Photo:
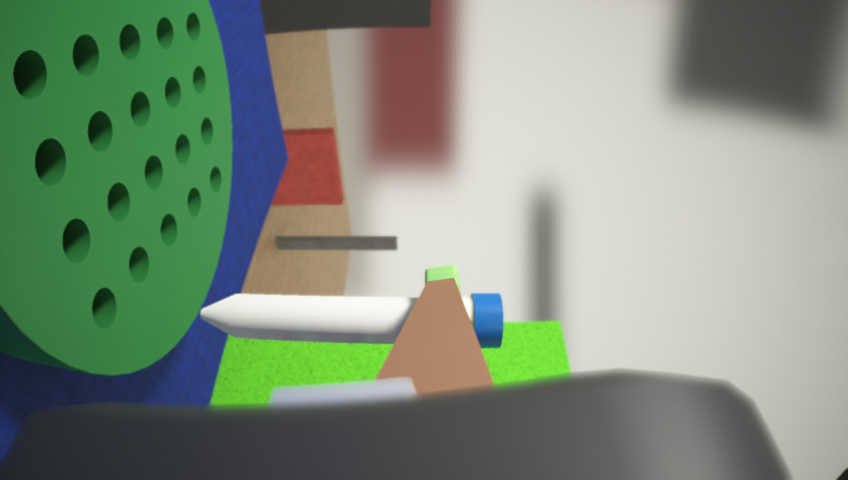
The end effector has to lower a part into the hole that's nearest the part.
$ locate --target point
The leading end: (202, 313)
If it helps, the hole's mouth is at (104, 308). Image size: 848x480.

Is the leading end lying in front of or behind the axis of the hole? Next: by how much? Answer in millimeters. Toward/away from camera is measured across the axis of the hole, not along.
Behind, 0.7 mm

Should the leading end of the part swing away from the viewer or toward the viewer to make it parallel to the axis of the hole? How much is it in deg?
0 degrees

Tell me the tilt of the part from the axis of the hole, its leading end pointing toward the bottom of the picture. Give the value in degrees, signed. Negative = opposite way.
0
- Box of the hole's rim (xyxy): [92, 287, 116, 328]
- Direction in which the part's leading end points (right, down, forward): [-1.00, -0.01, -0.01]
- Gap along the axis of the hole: 40.4 mm
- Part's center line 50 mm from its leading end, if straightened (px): (360, 320)
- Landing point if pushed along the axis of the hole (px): (105, 306)
